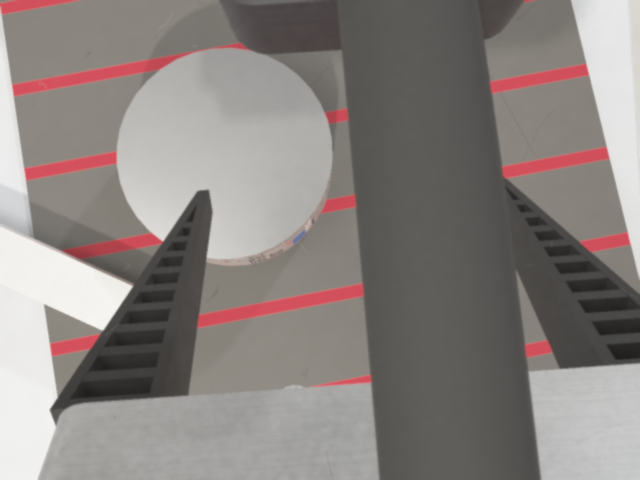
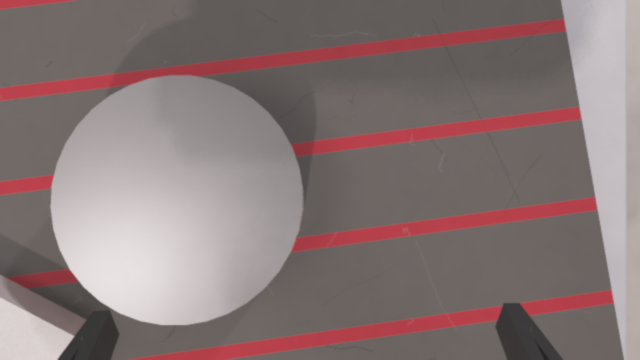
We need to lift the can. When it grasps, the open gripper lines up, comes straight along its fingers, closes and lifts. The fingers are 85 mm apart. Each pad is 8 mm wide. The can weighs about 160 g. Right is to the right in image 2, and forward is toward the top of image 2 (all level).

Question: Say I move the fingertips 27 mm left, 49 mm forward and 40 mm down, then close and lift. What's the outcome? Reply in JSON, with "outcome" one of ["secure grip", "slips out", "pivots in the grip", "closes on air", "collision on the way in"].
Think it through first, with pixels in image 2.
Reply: Open fingertips: [84, 132] and [357, 129]
Their height above the table: 49 mm
Way in: clear.
Between the pads: nothing. They close 15 mm short of it.
Answer: {"outcome": "closes on air"}
